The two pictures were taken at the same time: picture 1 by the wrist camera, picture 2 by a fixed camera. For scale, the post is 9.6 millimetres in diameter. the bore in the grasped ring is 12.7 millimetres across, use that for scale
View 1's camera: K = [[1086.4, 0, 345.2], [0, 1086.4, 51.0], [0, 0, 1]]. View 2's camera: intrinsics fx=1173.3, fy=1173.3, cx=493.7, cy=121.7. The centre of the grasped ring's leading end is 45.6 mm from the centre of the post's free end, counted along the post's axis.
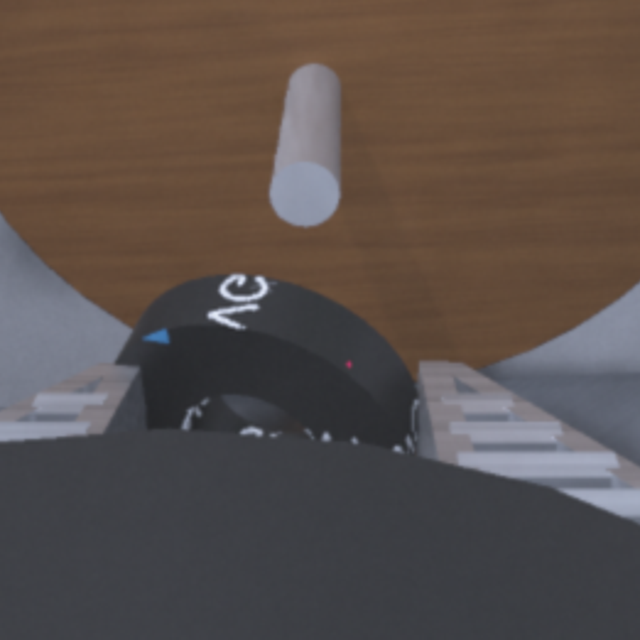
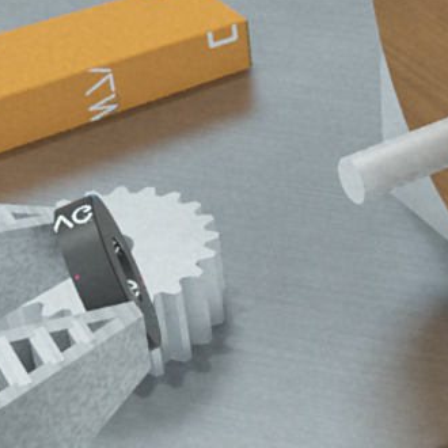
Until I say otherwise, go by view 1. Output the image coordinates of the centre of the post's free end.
[304, 194]

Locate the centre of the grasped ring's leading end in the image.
[273, 387]

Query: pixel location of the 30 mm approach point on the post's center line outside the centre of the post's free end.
[294, 298]

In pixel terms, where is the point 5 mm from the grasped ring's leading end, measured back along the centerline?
[257, 428]

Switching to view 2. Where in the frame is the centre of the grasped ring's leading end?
[127, 269]

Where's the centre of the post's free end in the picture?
[351, 180]

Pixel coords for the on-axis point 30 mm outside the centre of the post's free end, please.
[211, 236]

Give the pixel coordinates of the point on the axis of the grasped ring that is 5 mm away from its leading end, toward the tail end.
[100, 281]

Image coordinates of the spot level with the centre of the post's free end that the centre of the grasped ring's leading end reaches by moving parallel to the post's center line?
[347, 182]

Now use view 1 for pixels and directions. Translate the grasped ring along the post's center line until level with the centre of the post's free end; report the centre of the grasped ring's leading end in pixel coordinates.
[294, 203]

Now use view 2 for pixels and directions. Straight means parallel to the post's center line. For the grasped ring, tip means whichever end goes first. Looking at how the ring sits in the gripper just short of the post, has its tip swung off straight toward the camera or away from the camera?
Its tip has swung 21° toward the camera.

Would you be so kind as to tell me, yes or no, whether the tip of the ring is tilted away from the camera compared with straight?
No

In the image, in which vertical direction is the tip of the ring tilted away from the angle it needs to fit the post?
Up

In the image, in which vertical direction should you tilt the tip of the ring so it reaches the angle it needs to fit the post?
Down

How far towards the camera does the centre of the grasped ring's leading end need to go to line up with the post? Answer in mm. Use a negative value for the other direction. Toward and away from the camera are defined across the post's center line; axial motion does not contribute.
+2.0

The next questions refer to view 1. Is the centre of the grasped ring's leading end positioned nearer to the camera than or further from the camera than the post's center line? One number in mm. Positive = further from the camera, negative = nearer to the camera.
+1.5

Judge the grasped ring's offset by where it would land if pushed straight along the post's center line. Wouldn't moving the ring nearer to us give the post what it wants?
Yes
